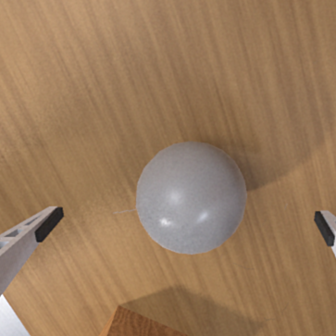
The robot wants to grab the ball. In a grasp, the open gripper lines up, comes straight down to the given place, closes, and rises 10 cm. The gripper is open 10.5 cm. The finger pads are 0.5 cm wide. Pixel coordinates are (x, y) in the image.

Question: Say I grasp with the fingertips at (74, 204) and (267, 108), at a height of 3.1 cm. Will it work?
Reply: No.
